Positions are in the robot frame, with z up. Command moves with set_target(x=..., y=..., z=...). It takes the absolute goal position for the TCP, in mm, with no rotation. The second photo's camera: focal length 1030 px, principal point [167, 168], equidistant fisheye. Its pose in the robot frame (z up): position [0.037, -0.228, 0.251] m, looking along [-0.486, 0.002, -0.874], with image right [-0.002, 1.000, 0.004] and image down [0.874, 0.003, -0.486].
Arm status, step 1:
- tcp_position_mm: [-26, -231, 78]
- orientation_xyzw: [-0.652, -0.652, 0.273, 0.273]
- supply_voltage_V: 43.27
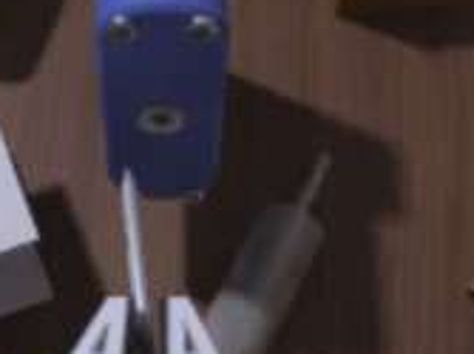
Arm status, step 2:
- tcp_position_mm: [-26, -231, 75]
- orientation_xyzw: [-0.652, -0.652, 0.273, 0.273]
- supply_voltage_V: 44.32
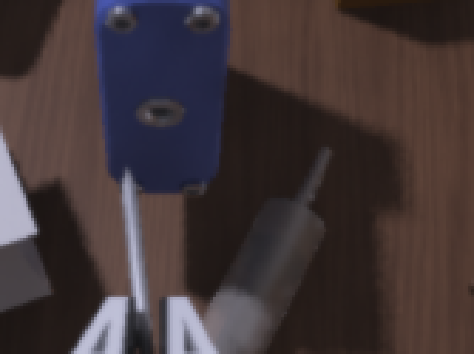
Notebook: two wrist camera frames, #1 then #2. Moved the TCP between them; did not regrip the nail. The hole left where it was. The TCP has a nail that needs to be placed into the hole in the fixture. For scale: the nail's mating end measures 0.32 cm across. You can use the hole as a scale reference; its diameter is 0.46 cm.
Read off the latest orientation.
[-0.652, -0.652, 0.273, 0.273]
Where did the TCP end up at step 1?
[-26, -231, 78]
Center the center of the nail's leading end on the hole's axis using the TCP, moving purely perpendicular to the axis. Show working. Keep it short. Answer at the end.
Now at [-26, -231, 75]
Move by [0, 6, -2]
x: -26 + 0 = -26
y: -231 + 6 = -225
z: 75 - 2 = 73
Answer: set_target(x=-26, y=-225, z=73)
